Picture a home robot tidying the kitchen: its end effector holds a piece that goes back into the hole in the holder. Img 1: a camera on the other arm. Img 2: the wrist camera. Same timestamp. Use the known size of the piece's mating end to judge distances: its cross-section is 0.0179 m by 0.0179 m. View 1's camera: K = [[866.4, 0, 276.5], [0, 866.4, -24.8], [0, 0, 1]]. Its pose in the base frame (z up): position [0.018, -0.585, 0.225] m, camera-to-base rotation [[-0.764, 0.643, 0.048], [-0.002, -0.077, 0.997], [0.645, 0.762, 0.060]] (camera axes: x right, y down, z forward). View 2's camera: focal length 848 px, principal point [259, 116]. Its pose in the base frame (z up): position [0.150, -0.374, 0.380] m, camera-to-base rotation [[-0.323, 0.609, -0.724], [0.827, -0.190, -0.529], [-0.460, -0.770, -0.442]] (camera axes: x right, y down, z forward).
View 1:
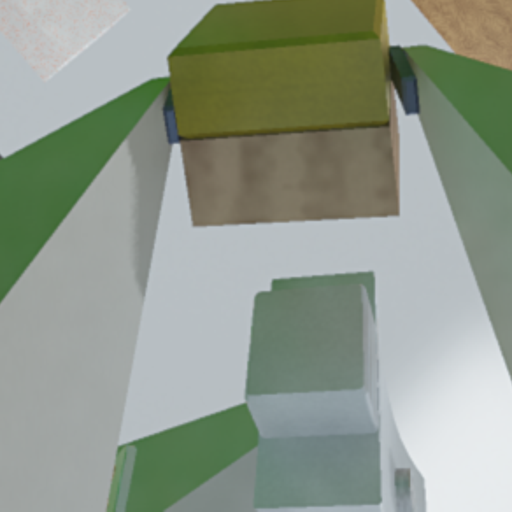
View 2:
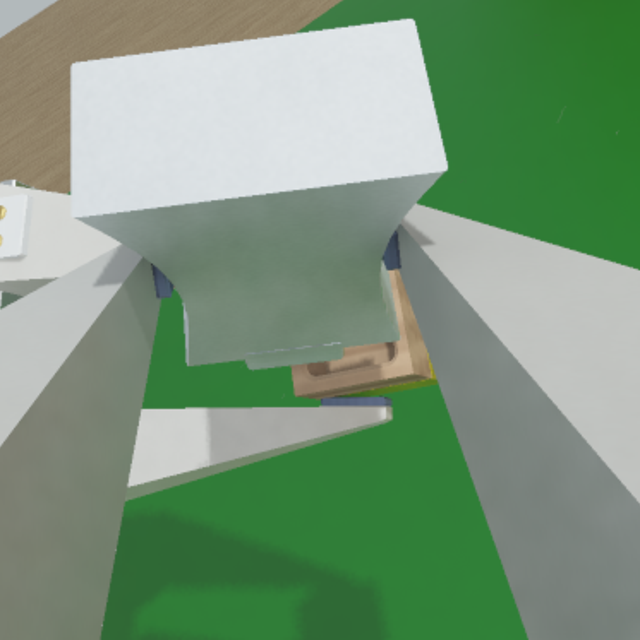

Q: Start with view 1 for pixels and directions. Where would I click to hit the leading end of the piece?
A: [306, 337]
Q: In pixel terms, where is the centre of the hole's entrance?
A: [305, 178]
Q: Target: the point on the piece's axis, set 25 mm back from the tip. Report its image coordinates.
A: [335, 425]
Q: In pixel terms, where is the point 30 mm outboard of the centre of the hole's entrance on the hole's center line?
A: [329, 366]
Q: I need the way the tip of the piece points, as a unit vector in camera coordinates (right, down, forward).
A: [-0.21, -0.81, -0.55]
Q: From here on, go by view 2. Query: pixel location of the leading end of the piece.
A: [290, 318]
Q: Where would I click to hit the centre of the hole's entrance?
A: [342, 320]
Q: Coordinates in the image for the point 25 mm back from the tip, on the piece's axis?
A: [282, 279]
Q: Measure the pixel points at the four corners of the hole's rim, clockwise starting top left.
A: [294, 284], [377, 263], [395, 359], [306, 377]
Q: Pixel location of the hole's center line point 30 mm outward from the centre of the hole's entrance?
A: [277, 298]
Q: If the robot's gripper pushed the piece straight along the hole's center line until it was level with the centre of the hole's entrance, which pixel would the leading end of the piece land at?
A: [343, 334]
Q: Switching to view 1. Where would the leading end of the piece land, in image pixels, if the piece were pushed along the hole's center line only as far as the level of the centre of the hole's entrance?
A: [285, 180]
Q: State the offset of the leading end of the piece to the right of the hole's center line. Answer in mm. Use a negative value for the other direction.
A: -2.8
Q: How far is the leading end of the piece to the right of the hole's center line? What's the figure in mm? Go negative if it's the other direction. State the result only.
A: -2.8
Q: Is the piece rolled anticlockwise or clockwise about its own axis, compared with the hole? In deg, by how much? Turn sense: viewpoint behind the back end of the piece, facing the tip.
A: 0.0 deg
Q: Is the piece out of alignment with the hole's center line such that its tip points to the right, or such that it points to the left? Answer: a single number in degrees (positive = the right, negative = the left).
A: -6.5
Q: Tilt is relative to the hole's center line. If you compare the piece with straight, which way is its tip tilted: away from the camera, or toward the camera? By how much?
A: Toward the camera, 23.6 degrees
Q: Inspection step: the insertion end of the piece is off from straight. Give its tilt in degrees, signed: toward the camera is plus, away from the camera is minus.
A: 23.6°
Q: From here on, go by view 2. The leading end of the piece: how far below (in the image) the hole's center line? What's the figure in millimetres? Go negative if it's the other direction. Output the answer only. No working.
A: 2.6
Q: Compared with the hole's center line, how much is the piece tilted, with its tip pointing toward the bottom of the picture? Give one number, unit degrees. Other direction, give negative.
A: 13.2
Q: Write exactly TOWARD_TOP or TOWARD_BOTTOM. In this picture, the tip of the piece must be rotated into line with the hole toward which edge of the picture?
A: TOWARD_TOP
